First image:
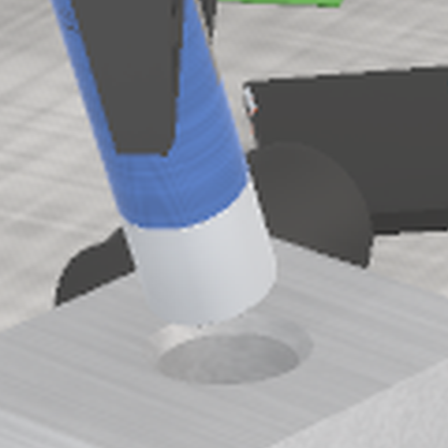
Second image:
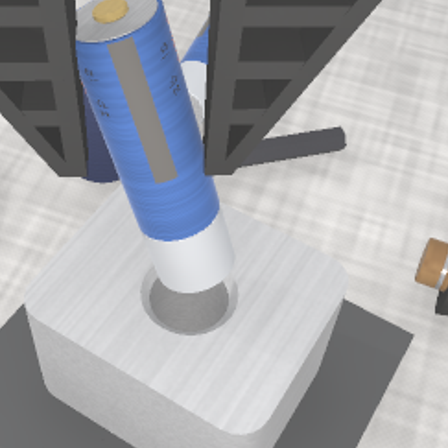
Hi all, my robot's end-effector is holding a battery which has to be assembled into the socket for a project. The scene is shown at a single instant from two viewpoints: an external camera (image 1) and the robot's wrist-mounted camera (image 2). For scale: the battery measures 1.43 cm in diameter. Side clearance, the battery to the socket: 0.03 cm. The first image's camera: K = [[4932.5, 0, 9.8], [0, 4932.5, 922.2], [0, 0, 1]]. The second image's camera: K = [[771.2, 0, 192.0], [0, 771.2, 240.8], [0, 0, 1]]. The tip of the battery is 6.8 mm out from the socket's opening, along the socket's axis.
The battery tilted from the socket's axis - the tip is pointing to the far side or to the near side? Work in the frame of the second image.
near side
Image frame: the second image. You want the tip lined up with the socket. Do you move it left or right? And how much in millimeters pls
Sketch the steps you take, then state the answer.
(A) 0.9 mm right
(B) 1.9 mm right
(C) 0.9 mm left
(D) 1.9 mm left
Tip at (196, 264), socket at (189, 292)
Gap along the axis ≈ 6.8 mm
Pushed straight in, it lands at (194, 285)
Its miss has a component of 4.9 px right
Scale that way ≈ 5.37 px/mm
Offset = 4.9 / 5.37 = 0.9 mm
Final answer: C
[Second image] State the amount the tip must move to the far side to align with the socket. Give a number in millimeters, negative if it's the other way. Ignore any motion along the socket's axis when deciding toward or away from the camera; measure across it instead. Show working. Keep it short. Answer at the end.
The second image: tip at (196, 264), socket at (189, 292)
The first image: tip at (212, 285), socket at (227, 348)
Let g be the gap along the axis, d the offset away from the second image's camera, and s the offset to the right in the second image
s ≈ 0.9 mm
In the second image it looks 5.1 mm out along the axis: 0.55 g + 0.84 d = 5.1
In the first image it looks 6.7 mm out along the axis: 0.91 g + 0.11 d + 0.4 s = 6.7
Solving: g = 6.8 mm, d = 1.6 mm
Final answer: -1.6
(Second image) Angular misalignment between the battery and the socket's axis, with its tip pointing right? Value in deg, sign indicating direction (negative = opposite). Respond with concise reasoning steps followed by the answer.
Tip at (196, 264)
50 mm back along its center line: (111, 14)
If it were straight, that would be at (212, 38)
The difference has a component of 104.5 px left
At about 7.57 px/mm, that's 104.5 / 7.57 = 13.8 mm
Its tail end leans asin(13.8 / 50) = 16° that way, so its tip points right
Final answer: 16
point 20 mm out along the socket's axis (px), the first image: (221, 173)
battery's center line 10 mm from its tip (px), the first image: (189, 211)
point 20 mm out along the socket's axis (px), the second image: (193, 226)
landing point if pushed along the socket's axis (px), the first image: (214, 343)
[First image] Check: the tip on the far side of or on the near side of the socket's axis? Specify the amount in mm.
1.3 mm to the far side
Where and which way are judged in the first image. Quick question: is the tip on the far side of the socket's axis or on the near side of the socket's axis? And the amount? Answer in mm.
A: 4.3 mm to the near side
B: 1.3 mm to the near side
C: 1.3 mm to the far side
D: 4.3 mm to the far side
C
